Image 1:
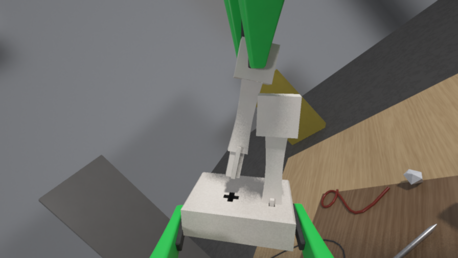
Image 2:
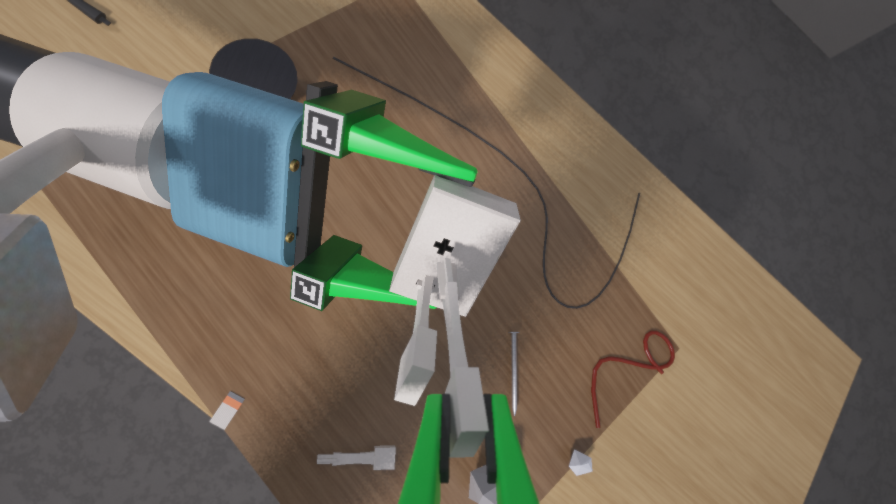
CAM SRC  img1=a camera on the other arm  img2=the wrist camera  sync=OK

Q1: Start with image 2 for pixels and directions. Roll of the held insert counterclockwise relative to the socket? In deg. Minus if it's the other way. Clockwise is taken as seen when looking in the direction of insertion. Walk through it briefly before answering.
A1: Across its tip, its midline runs from (436, 263) to (455, 264)
Matched to the socket, that would run from (437, 262) to (454, 266)
So it's rolled about 12° counterclockwise
=> +12

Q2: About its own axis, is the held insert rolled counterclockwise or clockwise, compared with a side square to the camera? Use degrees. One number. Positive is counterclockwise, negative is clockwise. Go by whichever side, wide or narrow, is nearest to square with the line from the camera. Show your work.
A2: Across its tip, its midline runs from (436, 263) to (455, 264)
Square to the camera, that would run from (436, 265) to (455, 263)
So it's rolled about 15° clockwise
=> -15

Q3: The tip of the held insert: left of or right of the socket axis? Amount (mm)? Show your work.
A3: Tip at (446, 264), socket at (443, 246)
Gap along the axis ≈ 11.0 mm
Pushed straight in, it lands at (446, 248)
Its miss has a component of 3.4 px right
Scale that way ≈ 2.49 px/mm
Offset = 3.4 / 2.49 = 1.4 mm
=> right, 1.4 mm

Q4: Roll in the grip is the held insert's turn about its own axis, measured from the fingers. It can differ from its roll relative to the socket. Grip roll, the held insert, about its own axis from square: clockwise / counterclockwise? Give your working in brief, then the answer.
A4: Across its tip, its midline runs from (436, 263) to (455, 264)
Square in the fingers, that would run from (436, 265) to (455, 263)
So it's rolled about 12° clockwise
=> clockwise

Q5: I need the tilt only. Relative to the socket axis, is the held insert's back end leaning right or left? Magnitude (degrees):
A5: right, 7°

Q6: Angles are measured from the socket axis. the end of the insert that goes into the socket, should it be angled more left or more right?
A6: right

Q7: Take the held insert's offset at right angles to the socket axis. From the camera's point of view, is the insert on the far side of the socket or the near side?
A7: The far side

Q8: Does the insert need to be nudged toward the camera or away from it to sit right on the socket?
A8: Toward it

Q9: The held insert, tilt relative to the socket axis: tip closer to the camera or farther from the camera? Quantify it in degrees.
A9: closer, 12°

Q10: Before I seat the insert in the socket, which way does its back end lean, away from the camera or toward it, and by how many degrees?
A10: Away from the camera, by 12 degrees.
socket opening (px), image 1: (231, 196)
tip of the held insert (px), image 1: (232, 176)
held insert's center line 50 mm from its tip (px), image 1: (252, 77)
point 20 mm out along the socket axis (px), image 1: (231, 161)
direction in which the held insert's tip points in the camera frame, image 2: [-0.09, -0.70, 0.71]
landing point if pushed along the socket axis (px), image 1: (232, 195)
